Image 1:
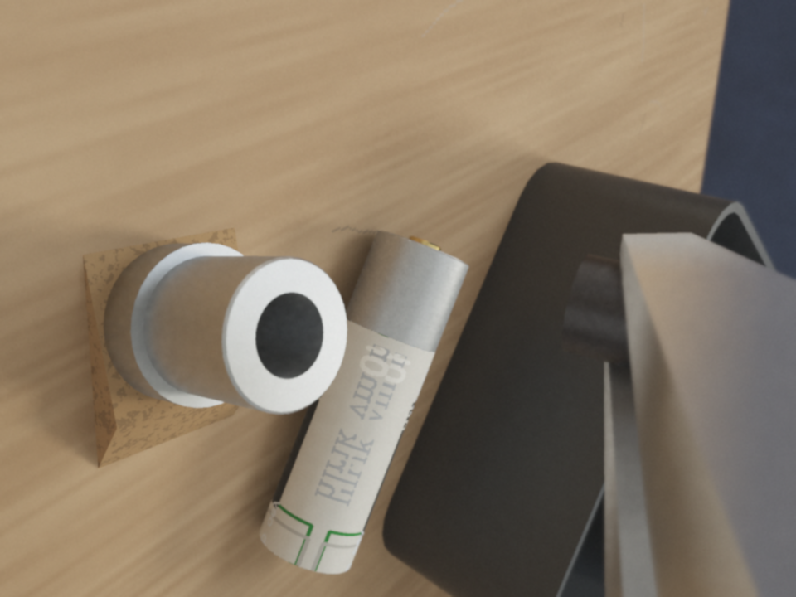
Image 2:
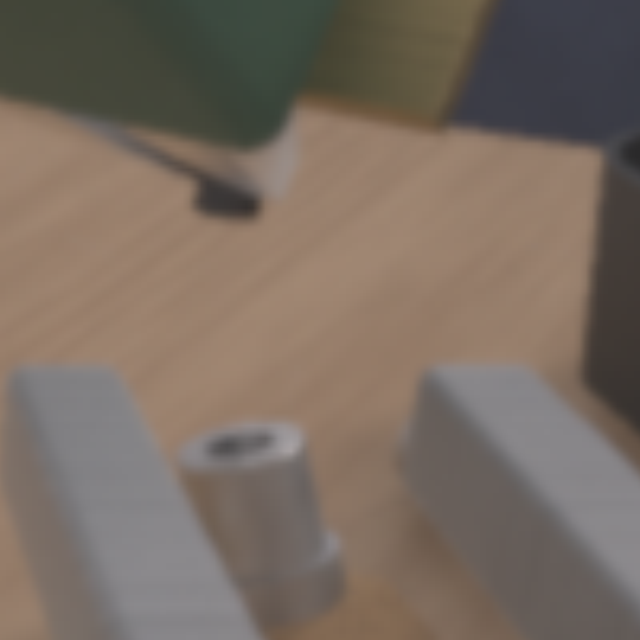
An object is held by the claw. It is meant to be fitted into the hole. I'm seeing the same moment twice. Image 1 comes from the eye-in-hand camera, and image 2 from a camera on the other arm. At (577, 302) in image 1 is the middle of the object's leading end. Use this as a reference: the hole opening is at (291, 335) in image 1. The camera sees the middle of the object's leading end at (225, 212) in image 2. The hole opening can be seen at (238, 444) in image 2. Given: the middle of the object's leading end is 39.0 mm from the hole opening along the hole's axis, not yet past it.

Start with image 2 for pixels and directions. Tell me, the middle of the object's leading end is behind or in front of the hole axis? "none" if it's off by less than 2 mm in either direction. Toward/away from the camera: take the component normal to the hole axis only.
Behind

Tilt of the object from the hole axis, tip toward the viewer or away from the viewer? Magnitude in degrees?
0°

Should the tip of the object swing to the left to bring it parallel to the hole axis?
No

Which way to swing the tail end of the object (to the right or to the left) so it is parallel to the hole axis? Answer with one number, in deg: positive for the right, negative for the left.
-21
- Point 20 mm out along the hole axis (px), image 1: (393, 348)
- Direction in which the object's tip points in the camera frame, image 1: [-0.89, -0.24, 0.40]
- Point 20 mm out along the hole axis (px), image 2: (215, 338)
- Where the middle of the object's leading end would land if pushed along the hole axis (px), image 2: (268, 418)
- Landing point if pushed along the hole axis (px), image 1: (348, 290)
